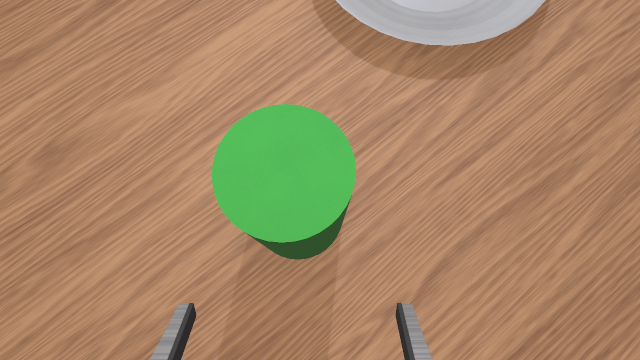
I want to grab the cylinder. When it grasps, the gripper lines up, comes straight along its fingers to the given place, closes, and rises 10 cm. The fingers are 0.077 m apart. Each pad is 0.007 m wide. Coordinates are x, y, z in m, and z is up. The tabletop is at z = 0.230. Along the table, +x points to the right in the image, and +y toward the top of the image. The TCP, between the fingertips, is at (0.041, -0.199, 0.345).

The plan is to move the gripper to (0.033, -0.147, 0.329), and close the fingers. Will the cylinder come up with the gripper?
Yes

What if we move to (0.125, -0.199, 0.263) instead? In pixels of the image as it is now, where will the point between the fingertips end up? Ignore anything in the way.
(448, 300)

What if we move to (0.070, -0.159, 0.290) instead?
(357, 226)

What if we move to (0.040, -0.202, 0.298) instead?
(300, 309)
